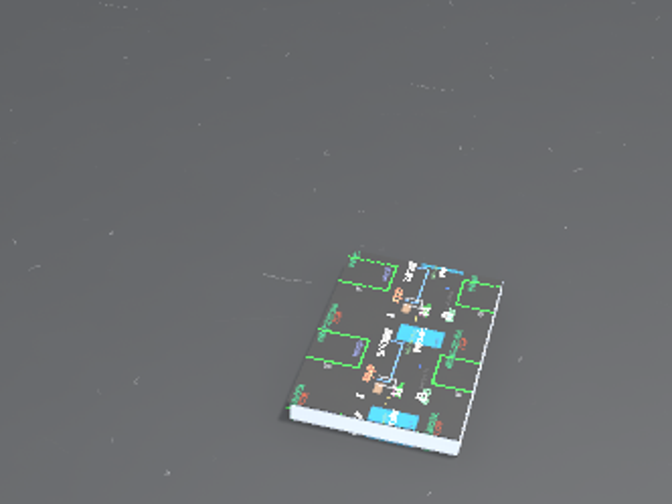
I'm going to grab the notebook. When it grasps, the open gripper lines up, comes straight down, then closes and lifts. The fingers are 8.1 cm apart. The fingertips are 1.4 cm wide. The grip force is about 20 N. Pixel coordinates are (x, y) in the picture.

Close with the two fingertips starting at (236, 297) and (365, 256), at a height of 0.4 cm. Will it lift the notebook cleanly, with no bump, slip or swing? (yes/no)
no
